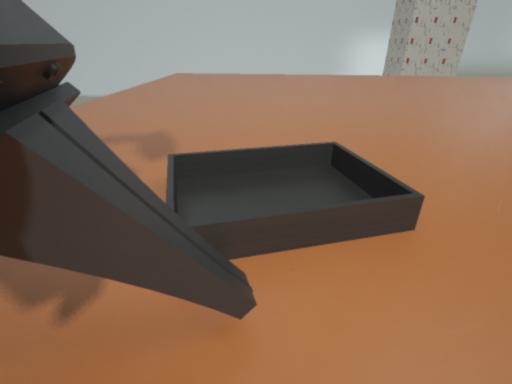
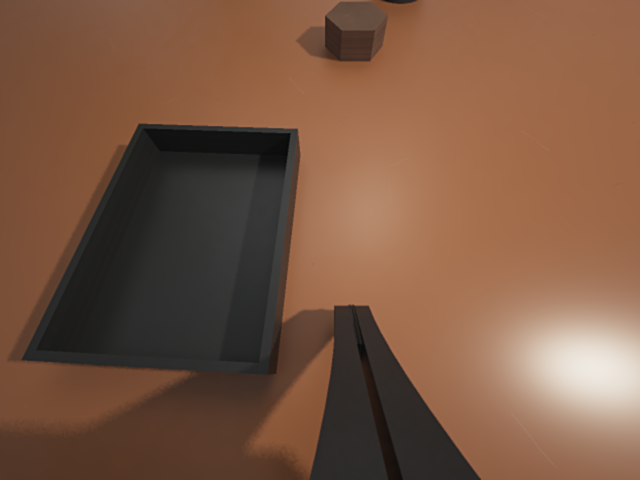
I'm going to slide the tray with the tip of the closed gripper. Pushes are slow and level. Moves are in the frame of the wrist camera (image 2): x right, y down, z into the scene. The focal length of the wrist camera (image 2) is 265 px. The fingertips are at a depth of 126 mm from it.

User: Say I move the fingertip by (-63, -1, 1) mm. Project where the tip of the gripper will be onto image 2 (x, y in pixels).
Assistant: (220, 308)

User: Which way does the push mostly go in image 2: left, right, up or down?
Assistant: left

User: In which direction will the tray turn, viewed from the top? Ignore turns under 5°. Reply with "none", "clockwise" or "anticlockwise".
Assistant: clockwise

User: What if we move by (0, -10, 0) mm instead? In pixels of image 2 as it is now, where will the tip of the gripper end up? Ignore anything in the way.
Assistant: (350, 291)

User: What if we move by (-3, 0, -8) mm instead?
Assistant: (347, 316)

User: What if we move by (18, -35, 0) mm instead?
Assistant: (387, 237)

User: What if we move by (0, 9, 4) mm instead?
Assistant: (349, 326)
